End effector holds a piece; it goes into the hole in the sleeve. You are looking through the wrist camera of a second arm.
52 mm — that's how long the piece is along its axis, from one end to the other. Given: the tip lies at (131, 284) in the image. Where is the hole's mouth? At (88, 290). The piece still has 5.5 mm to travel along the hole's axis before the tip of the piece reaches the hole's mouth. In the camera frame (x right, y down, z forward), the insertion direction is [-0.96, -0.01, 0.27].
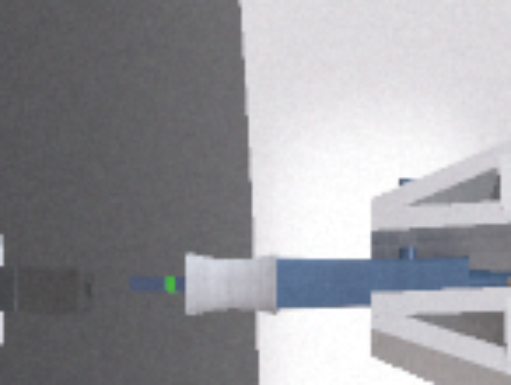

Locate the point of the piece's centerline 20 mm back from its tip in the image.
(297, 284)
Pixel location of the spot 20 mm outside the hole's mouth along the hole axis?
(252, 292)
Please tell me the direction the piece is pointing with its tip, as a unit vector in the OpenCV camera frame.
[-0.97, 0.00, 0.25]
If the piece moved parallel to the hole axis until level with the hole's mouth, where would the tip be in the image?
(87, 284)
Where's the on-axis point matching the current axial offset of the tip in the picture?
(132, 291)
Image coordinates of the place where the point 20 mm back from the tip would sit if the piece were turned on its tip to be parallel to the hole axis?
(297, 285)
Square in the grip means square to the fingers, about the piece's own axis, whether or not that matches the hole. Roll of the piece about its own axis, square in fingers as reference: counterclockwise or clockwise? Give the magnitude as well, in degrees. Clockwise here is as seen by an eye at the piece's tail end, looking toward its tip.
Can't tell exactly from this view: probably between 0.0 degrees and 55.0 degrees counterclockwise. I'd look again from closer, or from another side.
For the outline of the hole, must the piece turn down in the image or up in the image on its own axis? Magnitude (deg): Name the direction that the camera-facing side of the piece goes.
Can't tell exactly from this view: probably between 43.0 degrees up and 12.0 degrees down. A closer look or another angle would help.
